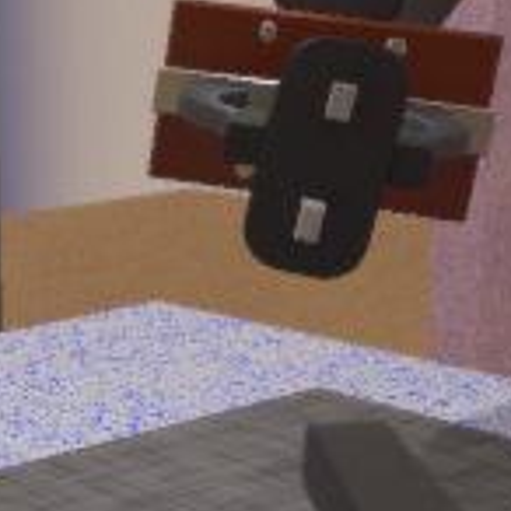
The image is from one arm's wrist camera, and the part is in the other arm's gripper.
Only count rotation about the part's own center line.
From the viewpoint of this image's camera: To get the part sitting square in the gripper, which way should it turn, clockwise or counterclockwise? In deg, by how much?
4° counterclockwise

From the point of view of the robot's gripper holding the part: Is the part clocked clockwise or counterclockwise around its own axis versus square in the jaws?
counterclockwise

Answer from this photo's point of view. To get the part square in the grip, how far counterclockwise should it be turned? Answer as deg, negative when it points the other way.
+4
